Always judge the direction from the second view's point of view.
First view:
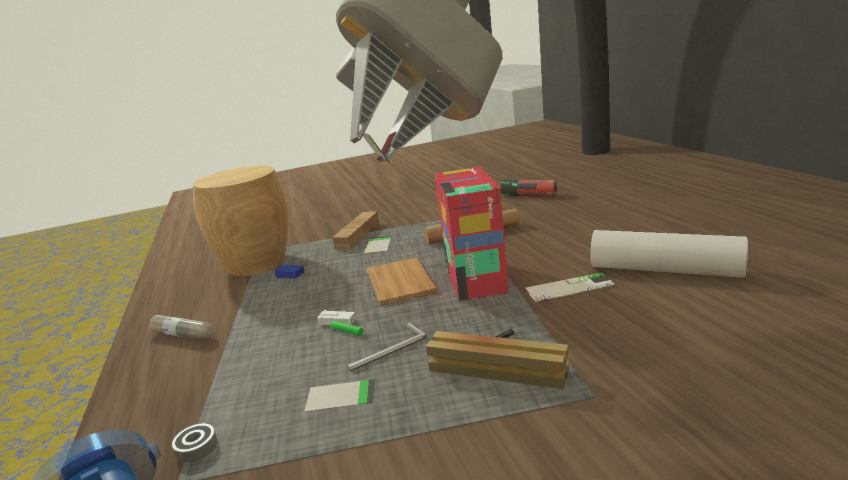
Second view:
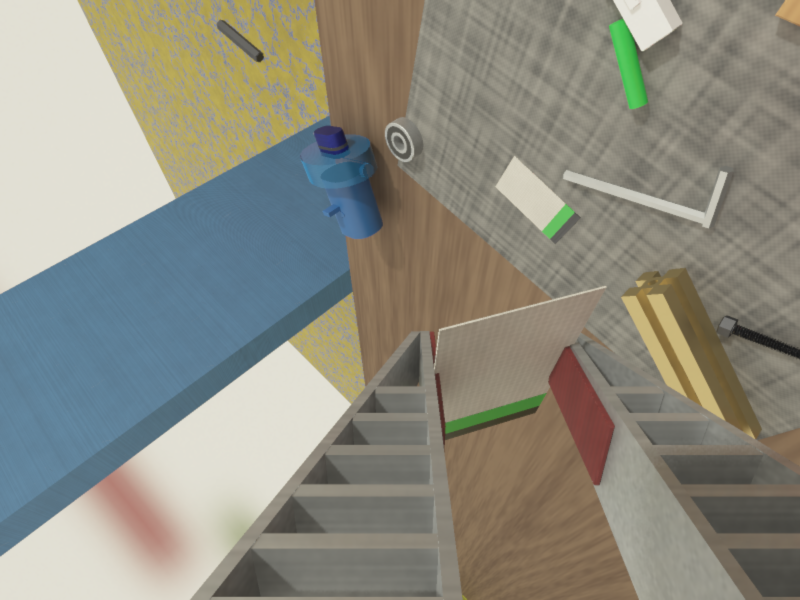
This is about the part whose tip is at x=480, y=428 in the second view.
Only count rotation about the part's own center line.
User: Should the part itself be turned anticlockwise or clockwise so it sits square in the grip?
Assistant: clockwise
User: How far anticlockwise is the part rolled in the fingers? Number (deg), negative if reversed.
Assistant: +17.0
